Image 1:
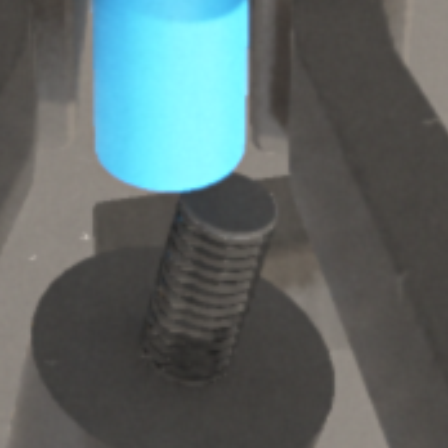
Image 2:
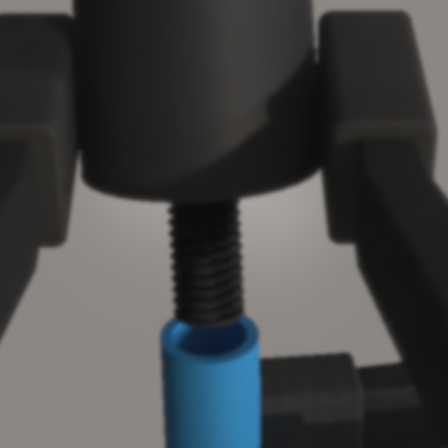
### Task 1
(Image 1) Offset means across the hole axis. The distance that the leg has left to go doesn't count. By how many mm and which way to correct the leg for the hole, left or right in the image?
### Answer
5 mm left

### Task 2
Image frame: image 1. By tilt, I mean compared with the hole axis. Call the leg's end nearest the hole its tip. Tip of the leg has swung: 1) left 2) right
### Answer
2
